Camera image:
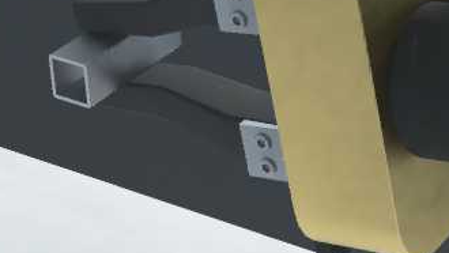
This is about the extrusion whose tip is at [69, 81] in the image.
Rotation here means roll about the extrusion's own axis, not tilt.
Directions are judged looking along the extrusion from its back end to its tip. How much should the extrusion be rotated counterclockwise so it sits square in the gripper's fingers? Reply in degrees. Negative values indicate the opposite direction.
-9
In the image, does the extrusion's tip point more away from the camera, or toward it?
toward
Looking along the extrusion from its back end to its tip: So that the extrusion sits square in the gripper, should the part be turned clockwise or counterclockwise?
clockwise
